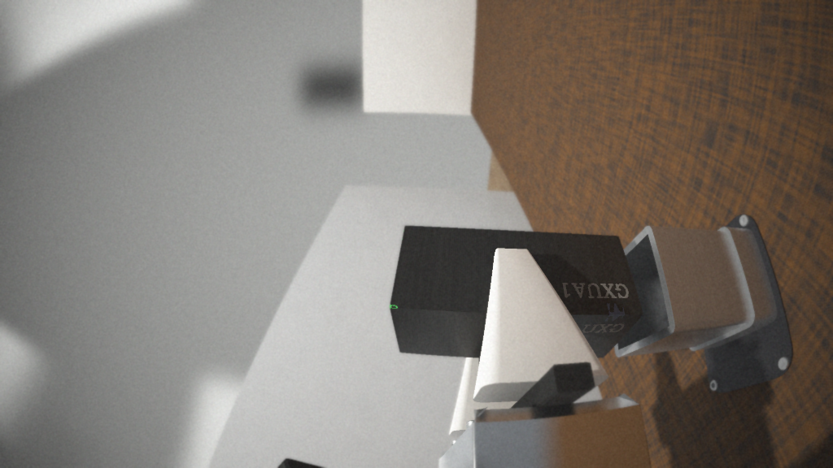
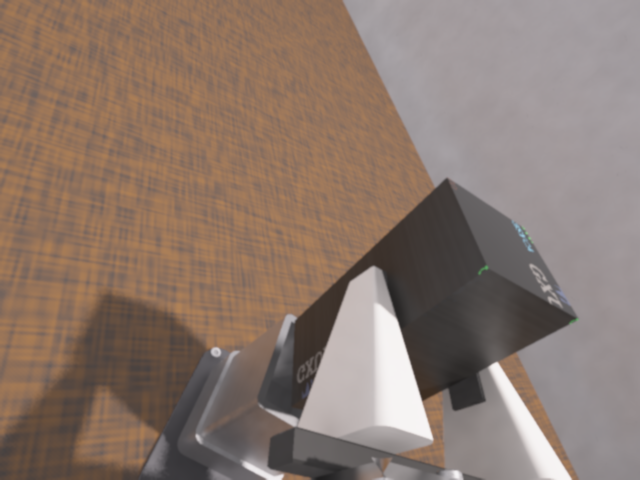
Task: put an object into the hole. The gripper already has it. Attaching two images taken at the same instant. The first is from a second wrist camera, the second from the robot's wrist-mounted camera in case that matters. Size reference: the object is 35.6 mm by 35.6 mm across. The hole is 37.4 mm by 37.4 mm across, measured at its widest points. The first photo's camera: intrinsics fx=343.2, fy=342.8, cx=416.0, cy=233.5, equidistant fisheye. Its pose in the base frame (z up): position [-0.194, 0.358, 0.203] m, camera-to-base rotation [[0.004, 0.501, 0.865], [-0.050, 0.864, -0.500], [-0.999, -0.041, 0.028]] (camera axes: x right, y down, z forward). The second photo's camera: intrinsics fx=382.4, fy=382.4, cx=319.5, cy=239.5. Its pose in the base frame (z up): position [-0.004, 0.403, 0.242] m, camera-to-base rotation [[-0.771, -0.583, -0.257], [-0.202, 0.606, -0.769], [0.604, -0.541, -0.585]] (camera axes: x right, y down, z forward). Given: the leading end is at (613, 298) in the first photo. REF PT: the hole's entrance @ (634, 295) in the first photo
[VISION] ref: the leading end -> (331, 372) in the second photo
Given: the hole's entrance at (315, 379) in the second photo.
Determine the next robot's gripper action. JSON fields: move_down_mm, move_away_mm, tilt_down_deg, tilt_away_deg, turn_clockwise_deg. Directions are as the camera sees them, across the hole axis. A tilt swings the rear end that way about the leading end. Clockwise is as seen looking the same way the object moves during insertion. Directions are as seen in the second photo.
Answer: {"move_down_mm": -0.7, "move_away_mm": 0.8, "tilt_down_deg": 5, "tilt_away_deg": 0, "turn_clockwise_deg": 13}
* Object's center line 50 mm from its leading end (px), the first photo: (492, 296)
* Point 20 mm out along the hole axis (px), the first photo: (594, 296)
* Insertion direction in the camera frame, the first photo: [1.00, 0.04, -0.03]
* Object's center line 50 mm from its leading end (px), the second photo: (420, 308)
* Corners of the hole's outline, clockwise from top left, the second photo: (291, 321), (354, 363), (342, 444), (264, 399)
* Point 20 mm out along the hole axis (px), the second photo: (346, 362)
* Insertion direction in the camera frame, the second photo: [-0.60, 0.54, 0.59]
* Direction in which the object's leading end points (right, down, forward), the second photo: [-0.56, 0.61, 0.56]
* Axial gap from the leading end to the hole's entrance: 11 mm
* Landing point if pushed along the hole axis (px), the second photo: (314, 381)
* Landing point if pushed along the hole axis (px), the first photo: (634, 298)
